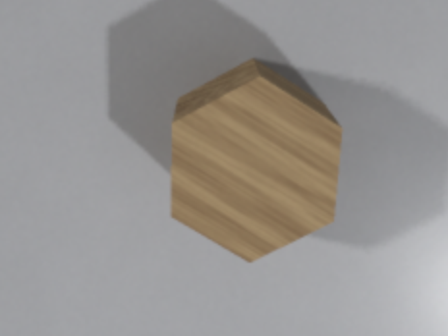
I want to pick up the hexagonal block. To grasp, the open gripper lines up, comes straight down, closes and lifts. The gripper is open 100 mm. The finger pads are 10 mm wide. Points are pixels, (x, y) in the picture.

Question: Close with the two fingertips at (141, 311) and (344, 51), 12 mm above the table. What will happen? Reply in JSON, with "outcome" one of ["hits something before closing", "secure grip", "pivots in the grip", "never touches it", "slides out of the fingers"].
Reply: {"outcome": "secure grip"}
